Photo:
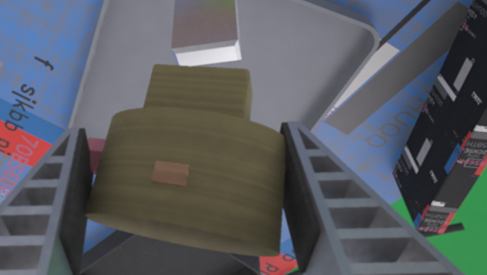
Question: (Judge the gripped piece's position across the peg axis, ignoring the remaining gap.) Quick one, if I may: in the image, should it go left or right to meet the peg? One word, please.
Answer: right
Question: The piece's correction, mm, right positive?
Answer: 1 mm
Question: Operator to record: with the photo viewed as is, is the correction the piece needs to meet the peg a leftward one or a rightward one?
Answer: Rightward
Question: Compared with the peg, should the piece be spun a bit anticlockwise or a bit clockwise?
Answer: anticlockwise
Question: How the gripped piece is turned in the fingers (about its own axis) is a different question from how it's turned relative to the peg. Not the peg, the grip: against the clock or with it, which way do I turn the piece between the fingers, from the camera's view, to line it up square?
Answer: with
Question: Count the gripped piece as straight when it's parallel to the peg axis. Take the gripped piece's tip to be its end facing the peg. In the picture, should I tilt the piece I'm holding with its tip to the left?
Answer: Yes
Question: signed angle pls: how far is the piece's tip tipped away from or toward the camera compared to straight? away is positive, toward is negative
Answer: -12.7°
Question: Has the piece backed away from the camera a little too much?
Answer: No
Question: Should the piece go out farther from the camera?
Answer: Yes
